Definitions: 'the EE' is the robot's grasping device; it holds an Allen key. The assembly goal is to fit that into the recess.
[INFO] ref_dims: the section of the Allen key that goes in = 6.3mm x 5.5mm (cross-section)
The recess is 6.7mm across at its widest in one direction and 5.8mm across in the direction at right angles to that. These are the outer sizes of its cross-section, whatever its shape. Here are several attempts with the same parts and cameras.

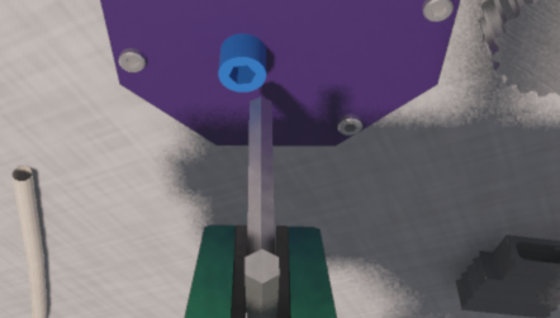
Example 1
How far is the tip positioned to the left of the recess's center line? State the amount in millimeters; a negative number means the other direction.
-5
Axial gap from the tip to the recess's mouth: 0 mm

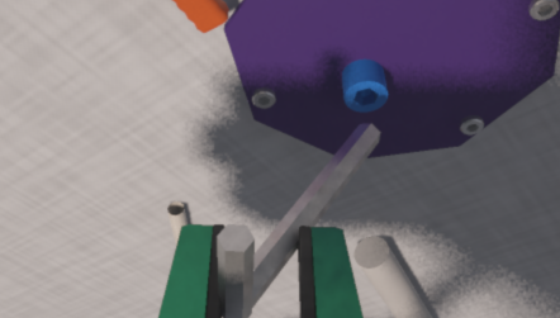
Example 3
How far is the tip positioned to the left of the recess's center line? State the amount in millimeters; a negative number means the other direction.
0
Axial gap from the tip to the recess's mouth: 15 mm

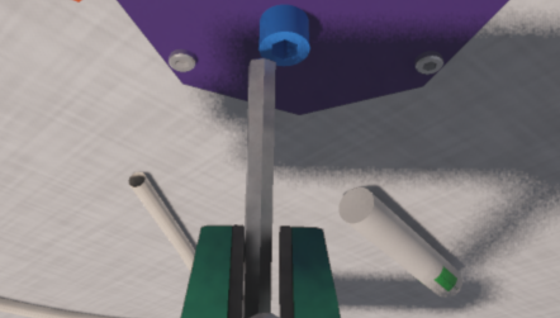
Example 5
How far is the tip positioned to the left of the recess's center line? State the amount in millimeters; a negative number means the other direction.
+5
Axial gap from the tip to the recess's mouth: 3 mm

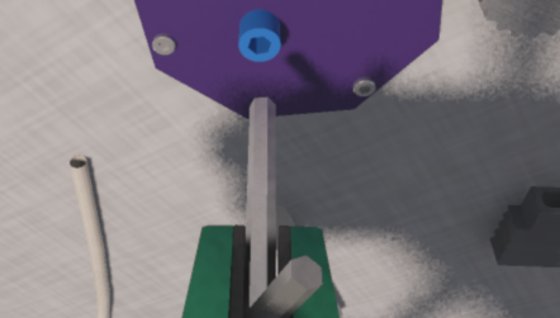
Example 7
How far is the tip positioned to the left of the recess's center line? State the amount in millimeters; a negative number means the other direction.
-1
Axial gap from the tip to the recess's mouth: 22 mm

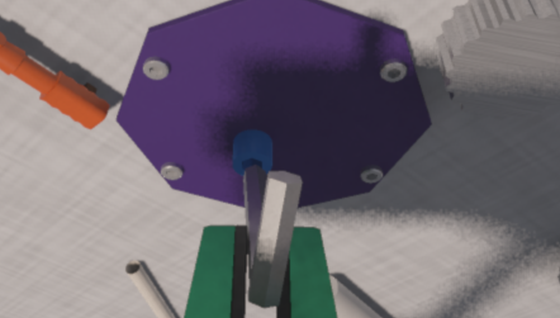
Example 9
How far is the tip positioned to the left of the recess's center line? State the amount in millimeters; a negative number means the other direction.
-1
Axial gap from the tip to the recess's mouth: 10 mm

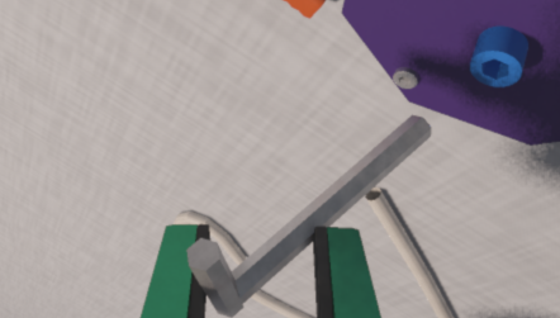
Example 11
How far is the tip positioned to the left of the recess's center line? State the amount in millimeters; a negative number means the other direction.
+11
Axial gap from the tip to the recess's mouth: 19 mm
